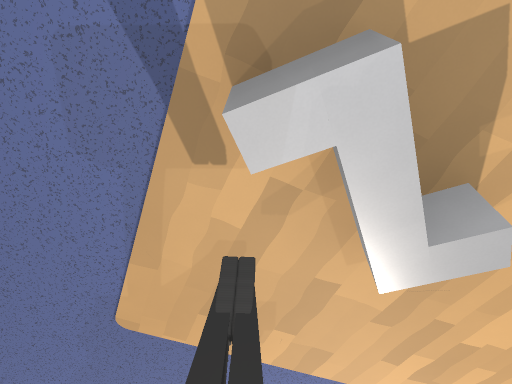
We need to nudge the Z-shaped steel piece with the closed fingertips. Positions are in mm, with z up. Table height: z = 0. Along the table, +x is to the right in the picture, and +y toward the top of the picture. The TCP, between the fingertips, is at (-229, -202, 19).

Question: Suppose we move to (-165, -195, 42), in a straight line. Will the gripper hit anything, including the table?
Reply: No

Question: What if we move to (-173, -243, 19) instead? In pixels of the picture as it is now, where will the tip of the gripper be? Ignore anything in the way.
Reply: (351, 321)

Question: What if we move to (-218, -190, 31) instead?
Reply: (264, 265)
